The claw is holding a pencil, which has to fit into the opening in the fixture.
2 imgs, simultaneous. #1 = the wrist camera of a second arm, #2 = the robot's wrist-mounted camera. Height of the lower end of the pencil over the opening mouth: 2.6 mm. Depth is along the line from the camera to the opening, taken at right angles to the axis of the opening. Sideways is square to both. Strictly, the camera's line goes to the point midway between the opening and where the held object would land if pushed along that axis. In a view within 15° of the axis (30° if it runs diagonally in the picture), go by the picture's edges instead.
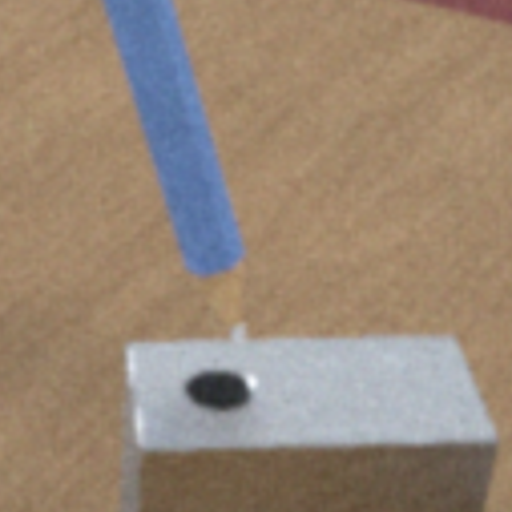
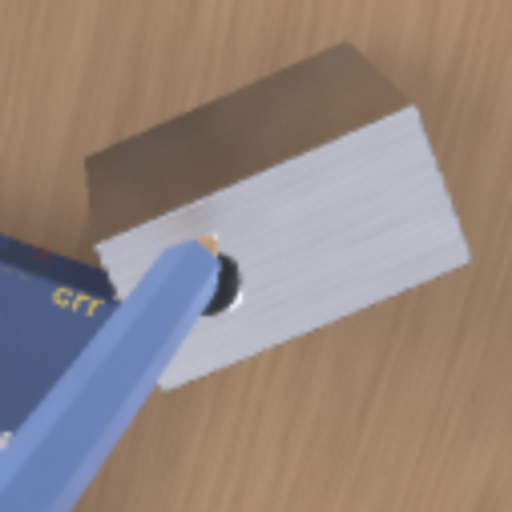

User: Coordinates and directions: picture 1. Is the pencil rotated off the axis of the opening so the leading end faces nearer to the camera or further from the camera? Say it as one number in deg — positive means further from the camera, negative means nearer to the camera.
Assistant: -5
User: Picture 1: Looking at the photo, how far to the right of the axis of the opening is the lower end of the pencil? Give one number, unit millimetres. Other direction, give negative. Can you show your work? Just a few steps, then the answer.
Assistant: Leading end at (240, 343), opening at (219, 387)
Gap along the axis ≈ 2.6 mm
Pushed straight in, it lands at (239, 357)
Its miss has a component of 16.7 px to the right
Scale that way ≈ 6.53 px/mm
Offset = 16.7 / 6.53 = 2.6 mm
So: 2.6
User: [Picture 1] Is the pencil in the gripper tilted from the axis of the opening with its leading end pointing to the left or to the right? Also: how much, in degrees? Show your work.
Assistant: Leading end at (240, 343)
50 mm back along its center line: (151, 44)
If it were straight, that would be at (266, 45)
The difference has a component of 116.6 px to the left
At about 7.24 px/mm, that's 116.6 / 7.24 = 16.1 mm
Its back end leans asin(16.1 / 50) = 19° that way, so its leading end points to the right
So: 19° right
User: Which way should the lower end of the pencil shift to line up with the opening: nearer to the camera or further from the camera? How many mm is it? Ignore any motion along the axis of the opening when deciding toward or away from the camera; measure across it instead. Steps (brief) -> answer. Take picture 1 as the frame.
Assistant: Picture 1: leading end at (240, 343), opening at (219, 387)
Picture 2: leading end at (214, 236), opening at (207, 285)
Let g be the gap along the axis, d the offset away from picture 1's camera, and s the offset to the right in picture 1
s ≈ 2.6 mm
In picture 1 it looks 7.0 mm out along the axis: 0.8 g + 0.6 d = 7.0
In picture 2 it looks -6.6 mm out along the axis: 0.37 g - 0.93 d + 0.06 s = -6.6
Solving: g = 2.5 mm, d = 8.3 mm
So: 8.3 mm nearer
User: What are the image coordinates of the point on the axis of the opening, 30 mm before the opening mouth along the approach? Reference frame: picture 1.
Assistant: (233, 217)
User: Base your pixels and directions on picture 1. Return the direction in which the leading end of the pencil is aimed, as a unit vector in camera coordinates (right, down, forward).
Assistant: [0.30, 0.83, 0.48]
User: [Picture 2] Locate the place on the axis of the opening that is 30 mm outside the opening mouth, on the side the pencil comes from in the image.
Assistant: (231, 367)
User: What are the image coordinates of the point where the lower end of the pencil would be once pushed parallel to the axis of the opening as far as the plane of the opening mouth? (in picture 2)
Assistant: (212, 230)
